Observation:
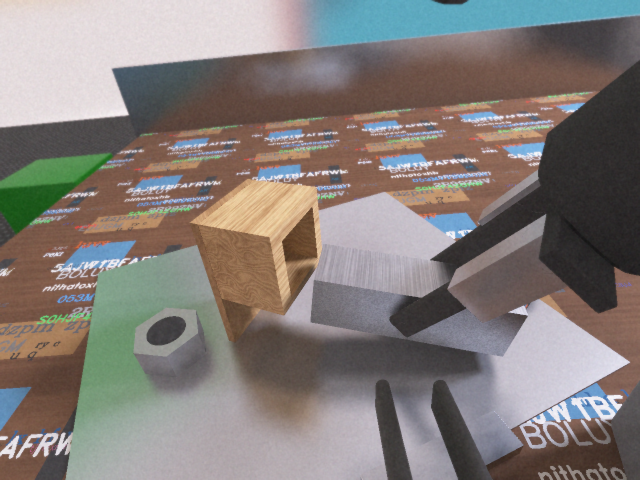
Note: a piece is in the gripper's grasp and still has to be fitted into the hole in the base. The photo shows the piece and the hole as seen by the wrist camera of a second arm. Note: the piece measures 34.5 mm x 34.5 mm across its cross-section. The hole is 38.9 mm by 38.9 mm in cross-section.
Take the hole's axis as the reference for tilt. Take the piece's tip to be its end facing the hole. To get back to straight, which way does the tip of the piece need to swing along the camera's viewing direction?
Away from the camera
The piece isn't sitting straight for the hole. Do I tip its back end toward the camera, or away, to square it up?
Toward
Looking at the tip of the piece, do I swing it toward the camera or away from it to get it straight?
Away
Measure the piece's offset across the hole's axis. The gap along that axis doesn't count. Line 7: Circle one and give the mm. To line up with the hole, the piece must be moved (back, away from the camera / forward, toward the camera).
Forward, toward the camera, 14.4 mm
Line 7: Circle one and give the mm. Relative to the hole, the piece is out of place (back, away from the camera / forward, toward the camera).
Back, away from the camera, 14.4 mm
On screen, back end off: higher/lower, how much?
Higher, 2°
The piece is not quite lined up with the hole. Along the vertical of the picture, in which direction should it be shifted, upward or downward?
Upward
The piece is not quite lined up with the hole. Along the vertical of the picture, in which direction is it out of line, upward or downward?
Downward
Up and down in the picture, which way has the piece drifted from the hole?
Down
